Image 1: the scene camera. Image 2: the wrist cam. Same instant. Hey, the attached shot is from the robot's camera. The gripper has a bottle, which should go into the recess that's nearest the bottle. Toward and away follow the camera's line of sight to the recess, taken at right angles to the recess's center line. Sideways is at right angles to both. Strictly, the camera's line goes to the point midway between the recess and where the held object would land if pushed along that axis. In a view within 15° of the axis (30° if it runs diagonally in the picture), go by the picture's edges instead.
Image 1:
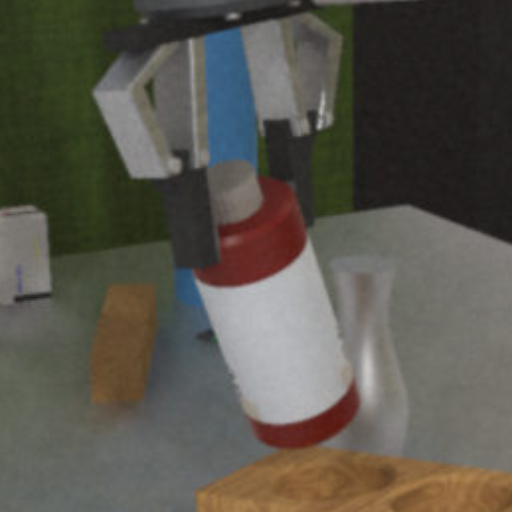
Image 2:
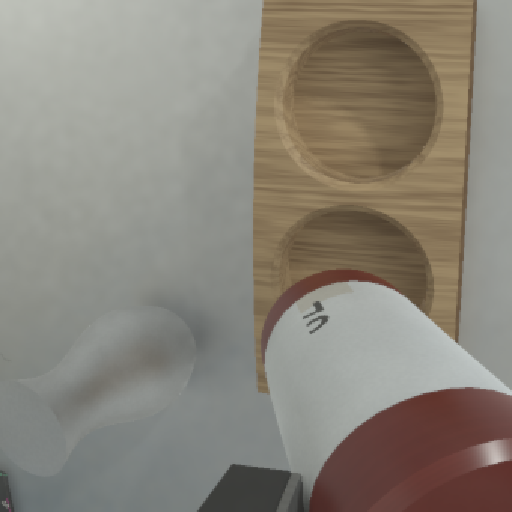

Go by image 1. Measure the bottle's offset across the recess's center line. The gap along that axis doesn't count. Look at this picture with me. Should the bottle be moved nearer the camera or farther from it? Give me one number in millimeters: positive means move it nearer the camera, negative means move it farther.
+4.0 mm

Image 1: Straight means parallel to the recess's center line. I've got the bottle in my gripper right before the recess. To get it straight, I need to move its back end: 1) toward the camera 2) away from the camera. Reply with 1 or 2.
2

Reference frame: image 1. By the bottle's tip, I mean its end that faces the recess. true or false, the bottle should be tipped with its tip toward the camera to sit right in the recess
true

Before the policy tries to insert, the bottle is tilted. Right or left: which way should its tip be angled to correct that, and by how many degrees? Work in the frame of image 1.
Left, 11 degrees

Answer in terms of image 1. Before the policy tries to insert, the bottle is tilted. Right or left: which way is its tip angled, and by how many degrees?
Right, 11 degrees

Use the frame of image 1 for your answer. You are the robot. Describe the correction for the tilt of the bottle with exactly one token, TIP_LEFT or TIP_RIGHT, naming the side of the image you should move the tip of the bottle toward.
TIP_LEFT

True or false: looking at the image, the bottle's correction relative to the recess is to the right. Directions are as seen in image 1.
True

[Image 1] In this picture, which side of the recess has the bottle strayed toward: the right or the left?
It has strayed toward the left.

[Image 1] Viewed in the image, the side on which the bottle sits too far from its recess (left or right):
Left
